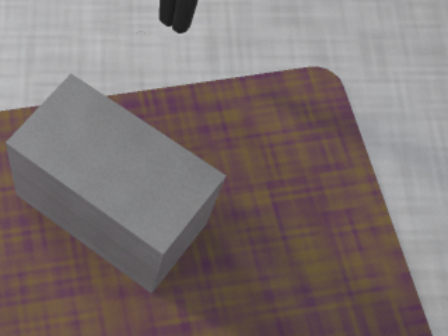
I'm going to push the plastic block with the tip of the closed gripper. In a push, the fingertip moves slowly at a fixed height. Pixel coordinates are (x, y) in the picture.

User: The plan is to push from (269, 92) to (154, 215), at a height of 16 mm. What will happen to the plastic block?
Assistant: It slides, and turns clockwise by about 25° (seen from above).
